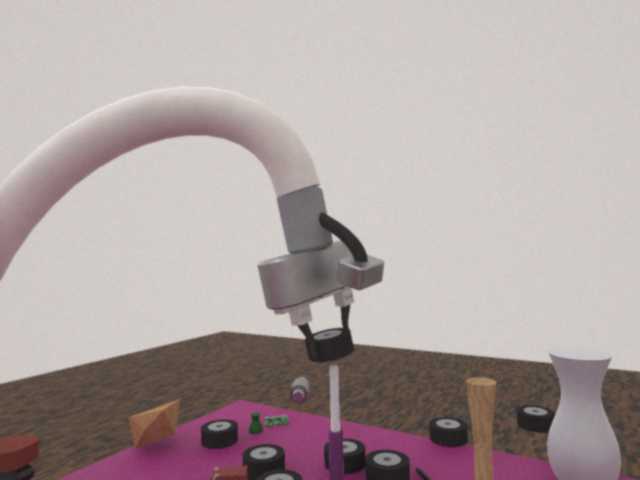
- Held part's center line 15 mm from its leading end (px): (328, 340)
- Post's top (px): (333, 366)
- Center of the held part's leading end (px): (331, 354)
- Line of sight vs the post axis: 76°
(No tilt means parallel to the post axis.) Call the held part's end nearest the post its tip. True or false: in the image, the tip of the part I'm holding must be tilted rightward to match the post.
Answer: False
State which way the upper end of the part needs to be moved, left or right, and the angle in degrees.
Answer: Right, 10 degrees
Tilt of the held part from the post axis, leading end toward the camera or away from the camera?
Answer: Away
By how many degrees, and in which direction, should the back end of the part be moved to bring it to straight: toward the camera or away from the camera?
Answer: 4°, away from the camera
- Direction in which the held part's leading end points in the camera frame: [0.21, 0.98, 0.04]
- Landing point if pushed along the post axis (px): (331, 366)
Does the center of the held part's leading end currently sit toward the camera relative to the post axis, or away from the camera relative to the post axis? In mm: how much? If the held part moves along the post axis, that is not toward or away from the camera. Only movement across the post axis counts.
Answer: Unclear from this view: probably between 14 mm toward and 4 mm away. I'd look again from closer, or from another side.
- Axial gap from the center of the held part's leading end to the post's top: 13 mm
